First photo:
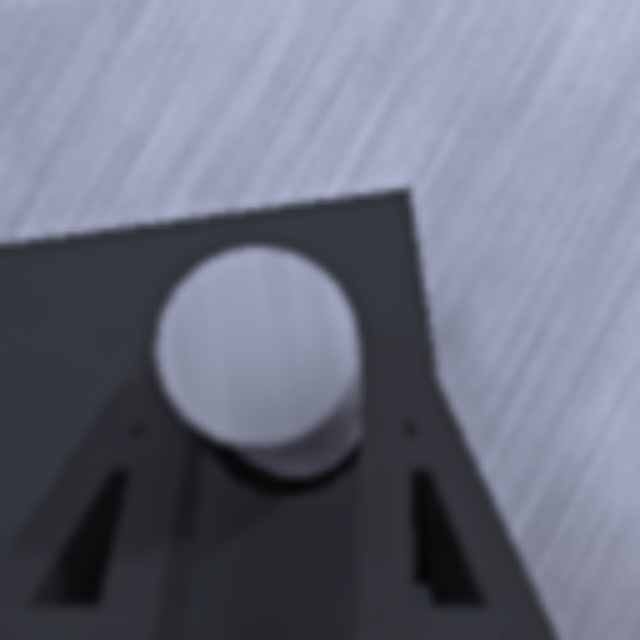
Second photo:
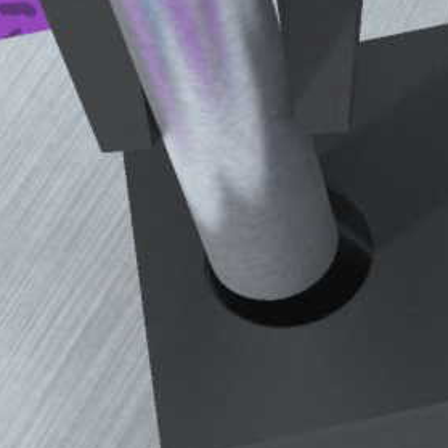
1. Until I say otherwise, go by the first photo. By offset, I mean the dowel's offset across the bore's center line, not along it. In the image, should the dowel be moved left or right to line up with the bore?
Left
